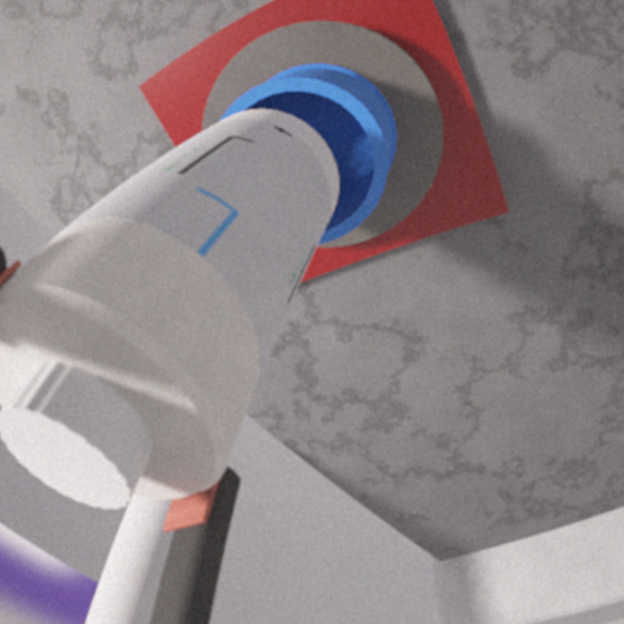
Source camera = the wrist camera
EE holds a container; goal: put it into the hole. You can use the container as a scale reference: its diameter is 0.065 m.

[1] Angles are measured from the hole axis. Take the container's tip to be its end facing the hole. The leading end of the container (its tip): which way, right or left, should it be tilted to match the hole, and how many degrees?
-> Left, 2°

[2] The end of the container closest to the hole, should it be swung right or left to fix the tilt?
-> It should be swung left.

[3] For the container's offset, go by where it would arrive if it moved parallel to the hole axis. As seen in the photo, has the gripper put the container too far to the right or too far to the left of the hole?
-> It has put it too far to the left.

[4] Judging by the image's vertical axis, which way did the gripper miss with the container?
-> Down
